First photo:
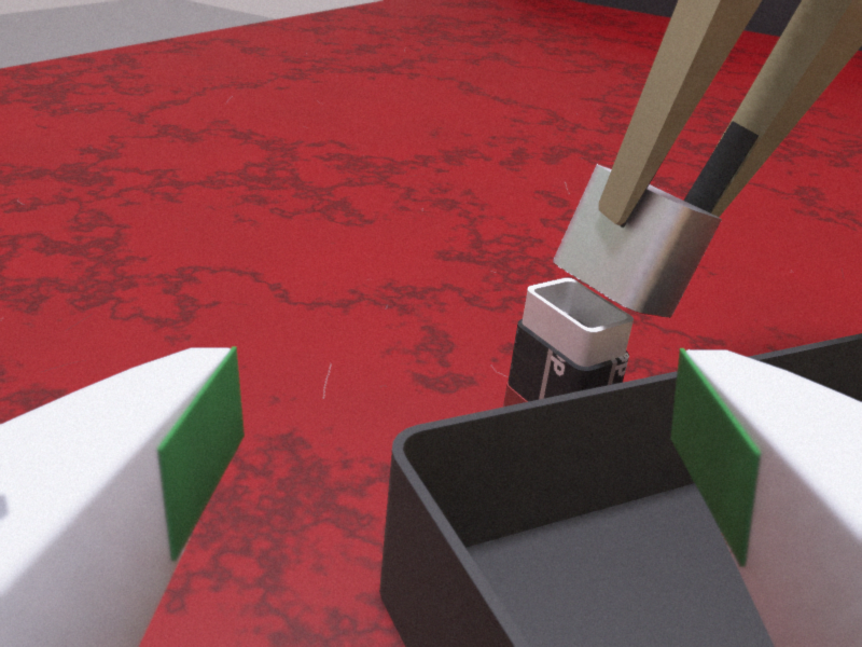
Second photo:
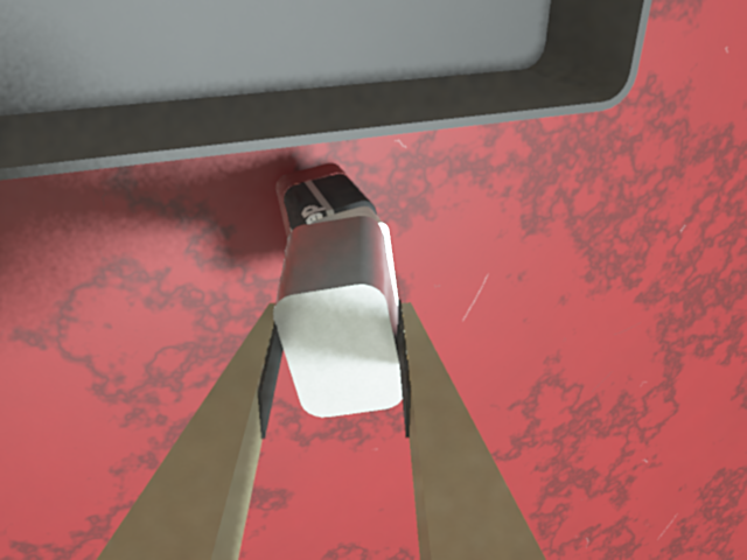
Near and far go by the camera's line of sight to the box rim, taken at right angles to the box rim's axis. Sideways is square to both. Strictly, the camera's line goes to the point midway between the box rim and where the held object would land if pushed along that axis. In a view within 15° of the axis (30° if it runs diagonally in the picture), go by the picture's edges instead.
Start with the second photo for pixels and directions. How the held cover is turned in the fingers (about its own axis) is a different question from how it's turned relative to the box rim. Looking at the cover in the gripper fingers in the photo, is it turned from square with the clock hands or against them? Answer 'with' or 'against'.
against
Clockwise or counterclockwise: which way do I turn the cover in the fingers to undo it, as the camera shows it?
clockwise
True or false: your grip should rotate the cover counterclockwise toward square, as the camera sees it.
False
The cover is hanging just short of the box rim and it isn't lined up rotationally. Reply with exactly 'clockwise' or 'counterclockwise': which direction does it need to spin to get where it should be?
clockwise
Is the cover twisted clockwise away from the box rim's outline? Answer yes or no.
No
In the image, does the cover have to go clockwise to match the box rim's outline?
Yes.
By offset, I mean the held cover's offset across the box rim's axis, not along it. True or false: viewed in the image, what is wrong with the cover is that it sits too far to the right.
False
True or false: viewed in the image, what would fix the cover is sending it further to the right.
True
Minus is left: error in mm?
-3.8 mm
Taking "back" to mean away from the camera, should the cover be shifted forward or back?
back
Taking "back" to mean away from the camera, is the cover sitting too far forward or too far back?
too far forward
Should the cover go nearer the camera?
No
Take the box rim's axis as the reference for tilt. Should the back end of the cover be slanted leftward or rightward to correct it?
It should be slanted rightward.
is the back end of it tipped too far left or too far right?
left
